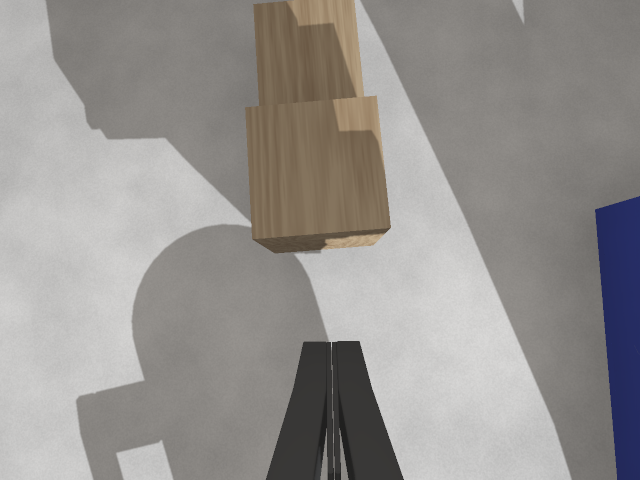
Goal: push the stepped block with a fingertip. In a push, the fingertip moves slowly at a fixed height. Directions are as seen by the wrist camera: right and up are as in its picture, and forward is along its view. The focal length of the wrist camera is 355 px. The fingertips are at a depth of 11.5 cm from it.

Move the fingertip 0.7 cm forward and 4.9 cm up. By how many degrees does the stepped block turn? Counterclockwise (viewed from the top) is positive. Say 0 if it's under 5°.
0

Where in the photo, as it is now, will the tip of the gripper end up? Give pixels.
[332, 209]
